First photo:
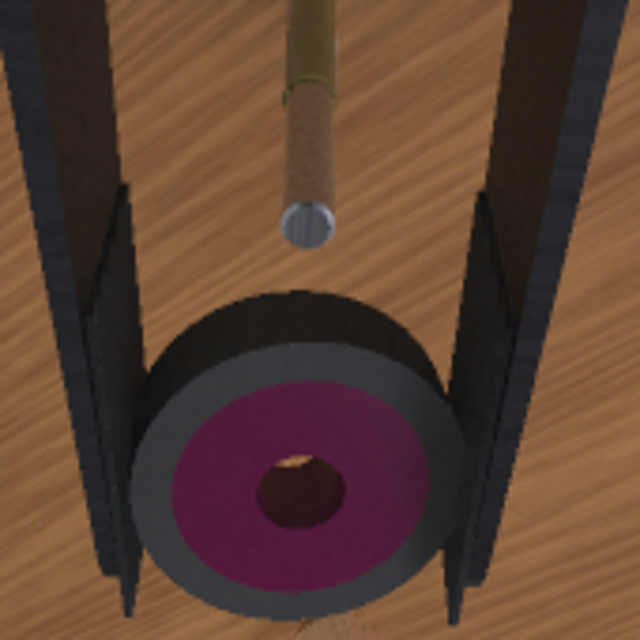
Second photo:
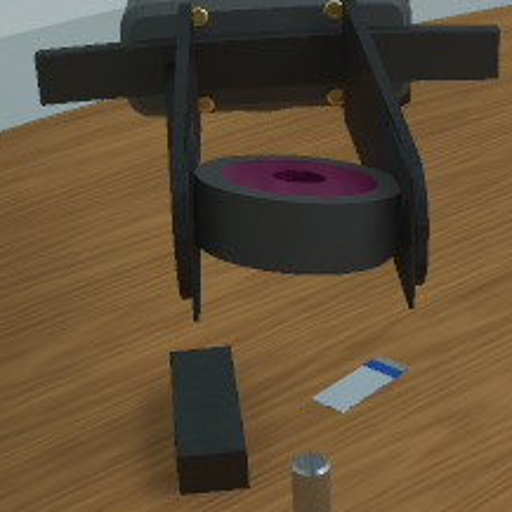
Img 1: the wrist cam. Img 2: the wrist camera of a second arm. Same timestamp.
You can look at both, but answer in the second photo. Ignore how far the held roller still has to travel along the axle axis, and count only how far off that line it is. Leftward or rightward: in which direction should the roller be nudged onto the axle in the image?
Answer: Rightward
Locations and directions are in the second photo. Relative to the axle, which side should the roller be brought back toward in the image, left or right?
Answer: Right
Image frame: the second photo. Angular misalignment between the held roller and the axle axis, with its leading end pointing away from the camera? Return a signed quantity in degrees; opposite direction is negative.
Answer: -7
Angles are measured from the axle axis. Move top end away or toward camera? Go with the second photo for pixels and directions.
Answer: toward
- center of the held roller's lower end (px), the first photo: [289, 431]
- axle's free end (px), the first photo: [307, 228]
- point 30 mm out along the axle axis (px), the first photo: [305, 351]
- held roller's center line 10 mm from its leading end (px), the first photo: [299, 482]
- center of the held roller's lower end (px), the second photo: [293, 244]
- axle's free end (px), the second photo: [310, 461]
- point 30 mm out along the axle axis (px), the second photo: [306, 324]
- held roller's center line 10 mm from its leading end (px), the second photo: [298, 188]
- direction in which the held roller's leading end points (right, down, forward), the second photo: [-0.06, 0.87, 0.49]
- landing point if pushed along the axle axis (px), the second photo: [302, 461]
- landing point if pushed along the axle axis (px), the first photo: [296, 226]
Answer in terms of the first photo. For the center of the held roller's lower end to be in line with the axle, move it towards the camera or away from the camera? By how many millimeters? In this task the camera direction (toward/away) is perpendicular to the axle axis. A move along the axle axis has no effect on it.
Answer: 0.3 mm away
